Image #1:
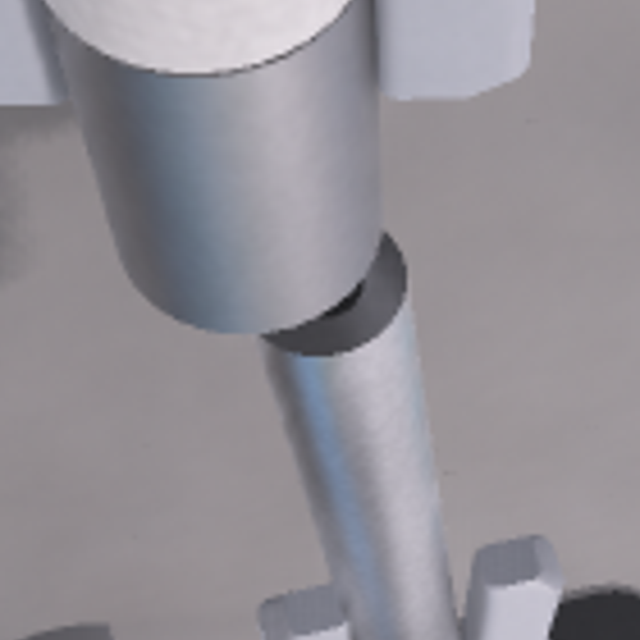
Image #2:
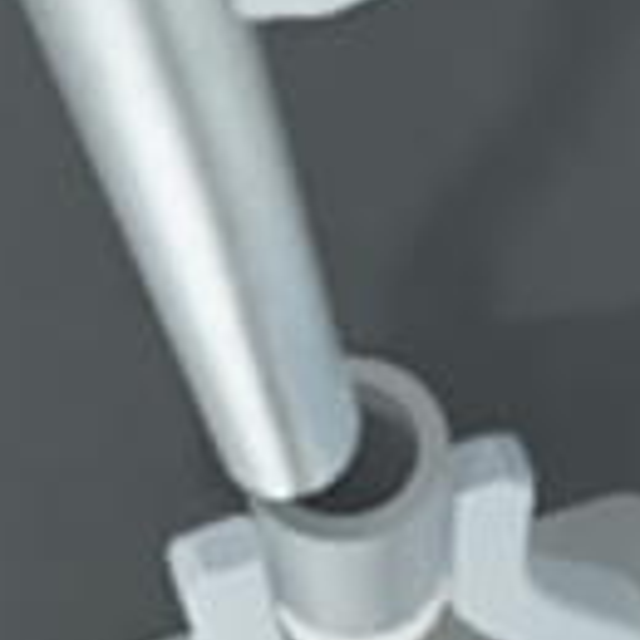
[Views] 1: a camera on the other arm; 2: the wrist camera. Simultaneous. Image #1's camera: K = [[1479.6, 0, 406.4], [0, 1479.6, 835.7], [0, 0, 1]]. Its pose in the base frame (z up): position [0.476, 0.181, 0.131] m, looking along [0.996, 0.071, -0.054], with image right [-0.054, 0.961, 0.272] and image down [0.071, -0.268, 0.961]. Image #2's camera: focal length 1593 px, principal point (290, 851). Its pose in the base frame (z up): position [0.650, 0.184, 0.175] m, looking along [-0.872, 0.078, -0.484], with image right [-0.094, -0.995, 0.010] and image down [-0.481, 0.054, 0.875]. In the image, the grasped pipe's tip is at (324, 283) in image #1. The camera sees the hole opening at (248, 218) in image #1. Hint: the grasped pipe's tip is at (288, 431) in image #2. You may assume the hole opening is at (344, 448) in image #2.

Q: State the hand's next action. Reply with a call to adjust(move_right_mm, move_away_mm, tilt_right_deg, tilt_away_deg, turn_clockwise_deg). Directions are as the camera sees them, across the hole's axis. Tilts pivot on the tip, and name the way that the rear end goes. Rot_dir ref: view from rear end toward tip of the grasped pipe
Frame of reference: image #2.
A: adjust(3.9, 1.0, 5, 0, 0)
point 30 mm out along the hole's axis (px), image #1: (292, 487)
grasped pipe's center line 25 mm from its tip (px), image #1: (371, 488)
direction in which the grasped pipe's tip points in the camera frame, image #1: [-0.09, -0.28, -0.96]
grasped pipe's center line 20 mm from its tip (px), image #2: (231, 267)
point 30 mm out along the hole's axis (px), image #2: (314, 187)
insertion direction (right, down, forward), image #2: [0.09, 0.26, 0.96]
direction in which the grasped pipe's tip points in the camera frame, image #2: [0.17, 0.25, 0.95]
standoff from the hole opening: 0.54 cm
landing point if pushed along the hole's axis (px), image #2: (295, 468)
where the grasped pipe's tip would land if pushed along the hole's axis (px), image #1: (317, 222)
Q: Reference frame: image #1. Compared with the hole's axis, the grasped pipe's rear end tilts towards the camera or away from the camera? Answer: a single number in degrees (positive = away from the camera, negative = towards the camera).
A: +0.2
